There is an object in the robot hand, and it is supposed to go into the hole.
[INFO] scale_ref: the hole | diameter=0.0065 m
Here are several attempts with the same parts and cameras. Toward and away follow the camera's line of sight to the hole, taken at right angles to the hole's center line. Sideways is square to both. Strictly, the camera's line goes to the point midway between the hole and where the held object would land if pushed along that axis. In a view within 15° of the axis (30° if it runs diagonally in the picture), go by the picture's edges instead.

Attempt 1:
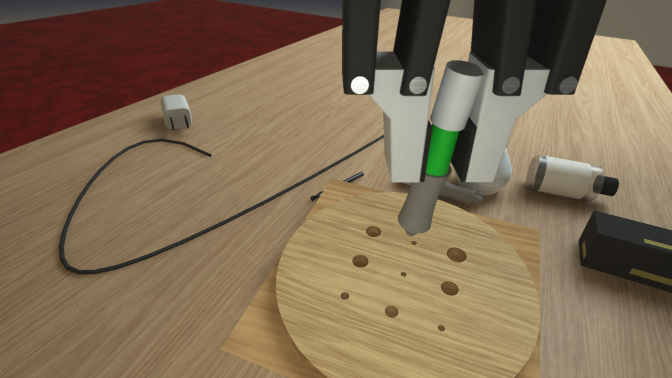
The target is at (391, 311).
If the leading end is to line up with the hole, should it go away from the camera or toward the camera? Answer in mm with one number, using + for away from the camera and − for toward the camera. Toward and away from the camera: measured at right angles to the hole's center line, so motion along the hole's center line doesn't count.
6.6
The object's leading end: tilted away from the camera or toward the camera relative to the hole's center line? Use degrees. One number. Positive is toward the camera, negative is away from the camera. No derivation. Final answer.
1.6
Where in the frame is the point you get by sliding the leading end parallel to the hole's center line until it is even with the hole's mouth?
(393, 324)
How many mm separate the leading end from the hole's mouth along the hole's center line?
63.0 mm

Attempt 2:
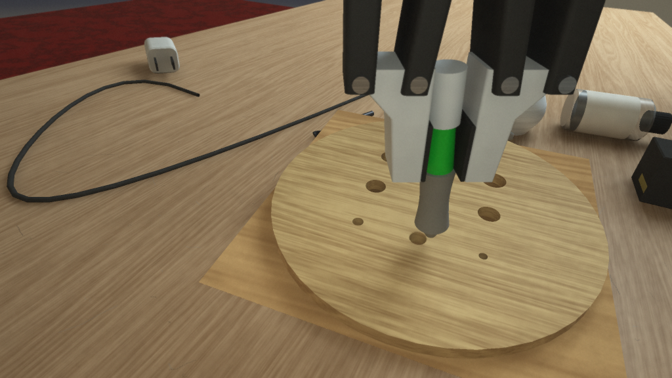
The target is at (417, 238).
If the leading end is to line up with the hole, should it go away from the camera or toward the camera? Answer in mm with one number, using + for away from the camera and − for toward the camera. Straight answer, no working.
0.7
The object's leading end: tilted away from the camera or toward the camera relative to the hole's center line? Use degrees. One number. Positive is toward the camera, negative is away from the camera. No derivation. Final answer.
0.0
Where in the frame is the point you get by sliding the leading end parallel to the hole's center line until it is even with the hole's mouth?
(428, 242)
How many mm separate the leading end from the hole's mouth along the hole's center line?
4.2 mm

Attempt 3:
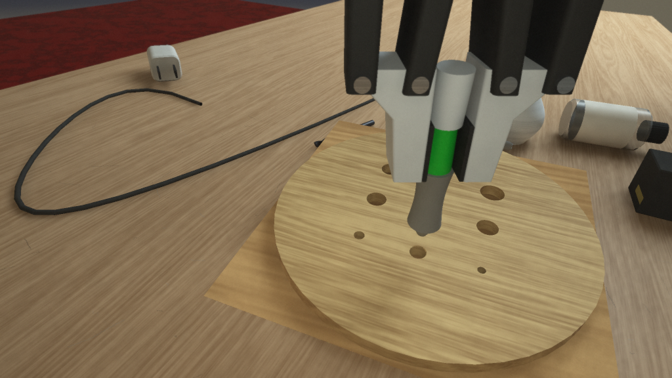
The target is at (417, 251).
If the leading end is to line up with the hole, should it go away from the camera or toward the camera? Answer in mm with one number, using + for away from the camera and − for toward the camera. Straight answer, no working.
0.0
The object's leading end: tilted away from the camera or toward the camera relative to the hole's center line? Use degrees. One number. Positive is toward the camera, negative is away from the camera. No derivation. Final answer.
0.0
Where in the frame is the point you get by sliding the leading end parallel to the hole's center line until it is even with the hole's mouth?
(417, 251)
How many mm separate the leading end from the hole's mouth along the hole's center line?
10.8 mm

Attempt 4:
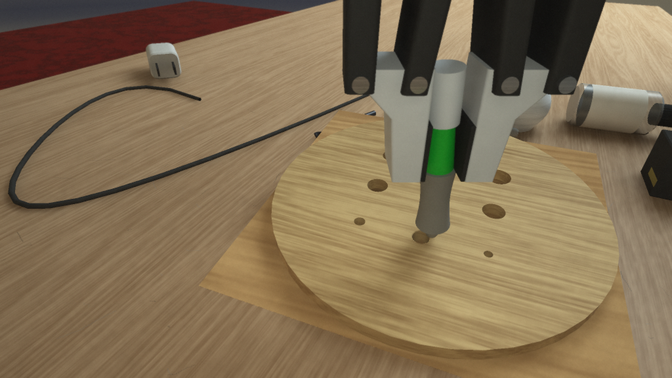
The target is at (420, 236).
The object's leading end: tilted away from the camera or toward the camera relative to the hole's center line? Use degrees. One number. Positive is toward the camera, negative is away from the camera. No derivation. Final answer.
0.1
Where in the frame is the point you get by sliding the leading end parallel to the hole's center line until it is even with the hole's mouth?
(431, 237)
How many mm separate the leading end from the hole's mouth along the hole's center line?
1.4 mm

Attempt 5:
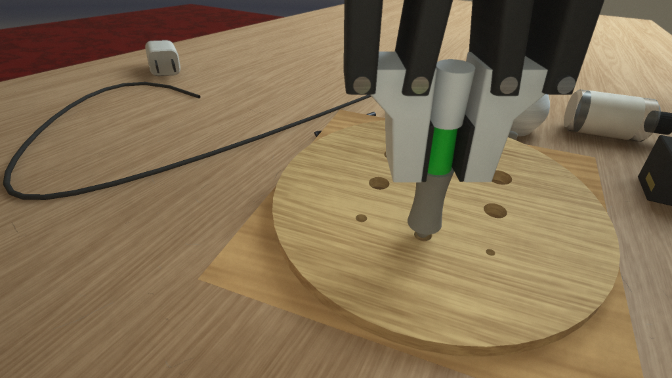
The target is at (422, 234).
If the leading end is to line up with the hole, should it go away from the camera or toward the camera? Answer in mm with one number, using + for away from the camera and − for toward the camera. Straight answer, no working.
0.2
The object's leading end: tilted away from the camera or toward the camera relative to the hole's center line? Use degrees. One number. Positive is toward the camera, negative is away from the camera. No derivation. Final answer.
0.0
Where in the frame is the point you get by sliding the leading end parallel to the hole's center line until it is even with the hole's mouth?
(422, 234)
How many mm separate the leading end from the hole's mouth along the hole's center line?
0.1 mm

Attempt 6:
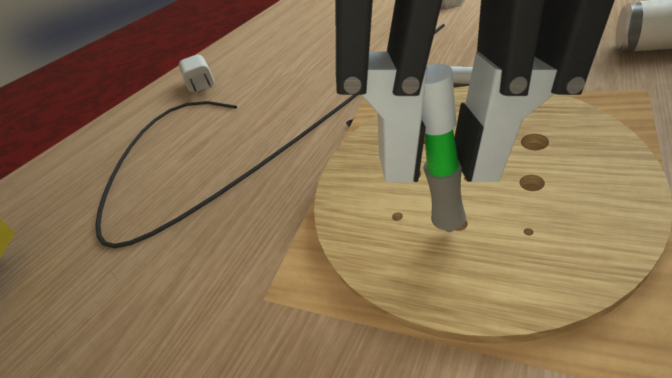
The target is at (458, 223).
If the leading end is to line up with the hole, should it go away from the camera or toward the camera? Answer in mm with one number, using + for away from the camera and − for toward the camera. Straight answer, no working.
3.7
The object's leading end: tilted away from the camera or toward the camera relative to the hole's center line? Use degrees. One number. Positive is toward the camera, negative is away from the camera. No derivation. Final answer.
3.3
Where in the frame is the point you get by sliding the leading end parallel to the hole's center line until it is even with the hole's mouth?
(450, 231)
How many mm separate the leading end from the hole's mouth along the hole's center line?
2.3 mm

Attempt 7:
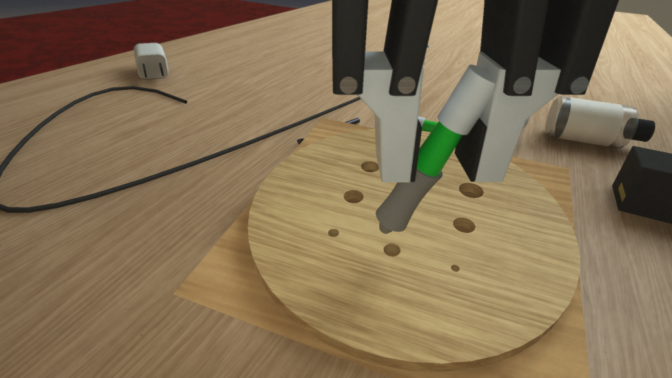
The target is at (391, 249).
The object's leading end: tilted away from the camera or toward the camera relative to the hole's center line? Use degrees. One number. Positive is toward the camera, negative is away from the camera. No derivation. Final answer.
5.5
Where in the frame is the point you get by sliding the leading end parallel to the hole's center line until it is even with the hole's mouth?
(381, 249)
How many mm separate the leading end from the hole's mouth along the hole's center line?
10.8 mm

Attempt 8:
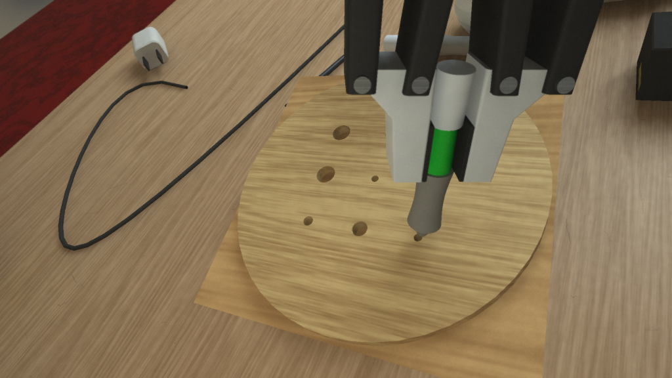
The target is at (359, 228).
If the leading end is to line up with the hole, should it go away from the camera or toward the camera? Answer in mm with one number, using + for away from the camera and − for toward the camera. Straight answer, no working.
15.8
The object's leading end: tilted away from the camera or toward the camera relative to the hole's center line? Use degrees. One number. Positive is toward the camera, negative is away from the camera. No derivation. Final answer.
10.1
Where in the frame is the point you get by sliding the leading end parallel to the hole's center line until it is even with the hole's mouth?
(422, 235)
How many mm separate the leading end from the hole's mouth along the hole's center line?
2.5 mm
